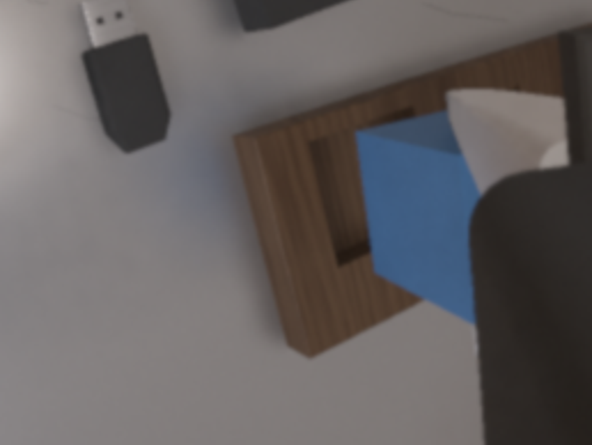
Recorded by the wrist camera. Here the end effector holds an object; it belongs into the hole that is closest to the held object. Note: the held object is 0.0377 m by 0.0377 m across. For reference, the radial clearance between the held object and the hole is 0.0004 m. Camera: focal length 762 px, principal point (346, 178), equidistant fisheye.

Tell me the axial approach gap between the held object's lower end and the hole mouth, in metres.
0.0282 m

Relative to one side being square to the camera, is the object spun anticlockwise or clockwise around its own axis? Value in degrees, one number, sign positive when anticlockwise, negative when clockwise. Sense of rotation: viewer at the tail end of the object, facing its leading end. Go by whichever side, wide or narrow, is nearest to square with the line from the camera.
28

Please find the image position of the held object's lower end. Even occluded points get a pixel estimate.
(427, 186)

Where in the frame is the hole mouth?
(376, 185)

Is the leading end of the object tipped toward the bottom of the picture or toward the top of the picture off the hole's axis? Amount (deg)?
up, 4°

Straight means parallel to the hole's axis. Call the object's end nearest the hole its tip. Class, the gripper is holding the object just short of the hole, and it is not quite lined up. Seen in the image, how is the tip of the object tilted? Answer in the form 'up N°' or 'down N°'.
up 4°

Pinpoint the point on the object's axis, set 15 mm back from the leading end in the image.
(460, 196)

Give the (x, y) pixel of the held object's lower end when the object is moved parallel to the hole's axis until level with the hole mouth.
(365, 176)

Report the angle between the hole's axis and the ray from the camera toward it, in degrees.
37°

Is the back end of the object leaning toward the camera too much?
Yes

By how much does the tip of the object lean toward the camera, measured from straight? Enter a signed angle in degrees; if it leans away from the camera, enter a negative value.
-5°

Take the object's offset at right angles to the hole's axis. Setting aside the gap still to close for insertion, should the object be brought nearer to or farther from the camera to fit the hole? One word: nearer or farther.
farther

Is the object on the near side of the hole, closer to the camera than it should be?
Yes

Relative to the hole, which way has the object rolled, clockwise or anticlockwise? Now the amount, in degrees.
clockwise, 4°

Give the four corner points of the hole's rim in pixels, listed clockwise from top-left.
(308, 141), (413, 105), (435, 222), (337, 267)

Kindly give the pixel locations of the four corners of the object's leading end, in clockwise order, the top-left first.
(355, 131), (476, 103), (488, 234), (374, 272)

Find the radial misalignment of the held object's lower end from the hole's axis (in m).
0.0048 m
